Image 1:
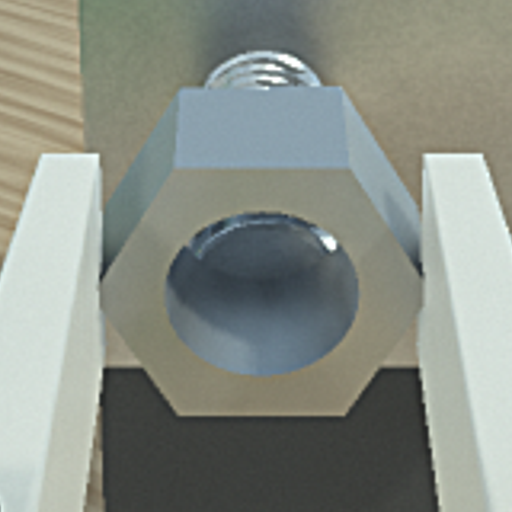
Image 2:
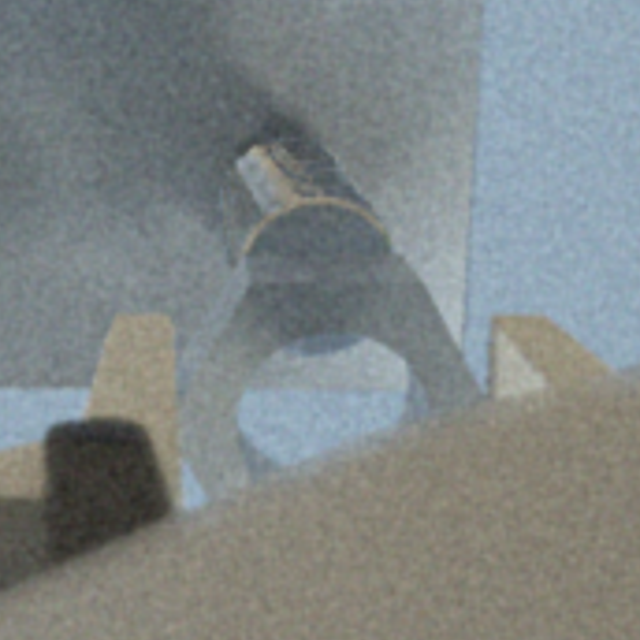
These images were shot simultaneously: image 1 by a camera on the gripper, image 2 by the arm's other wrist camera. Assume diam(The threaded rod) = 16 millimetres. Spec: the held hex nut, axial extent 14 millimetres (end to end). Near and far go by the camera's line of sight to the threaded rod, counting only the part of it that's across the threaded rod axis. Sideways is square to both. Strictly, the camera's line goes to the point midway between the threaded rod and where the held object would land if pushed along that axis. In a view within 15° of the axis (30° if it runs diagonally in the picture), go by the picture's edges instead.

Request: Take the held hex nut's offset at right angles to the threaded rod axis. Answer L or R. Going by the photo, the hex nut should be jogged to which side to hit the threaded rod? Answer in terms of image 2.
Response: R
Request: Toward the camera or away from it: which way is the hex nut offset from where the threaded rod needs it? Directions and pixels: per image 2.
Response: Away
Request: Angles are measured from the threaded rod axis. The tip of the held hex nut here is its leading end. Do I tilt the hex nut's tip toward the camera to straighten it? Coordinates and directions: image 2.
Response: Yes.
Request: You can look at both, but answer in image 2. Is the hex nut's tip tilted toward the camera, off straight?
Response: No.
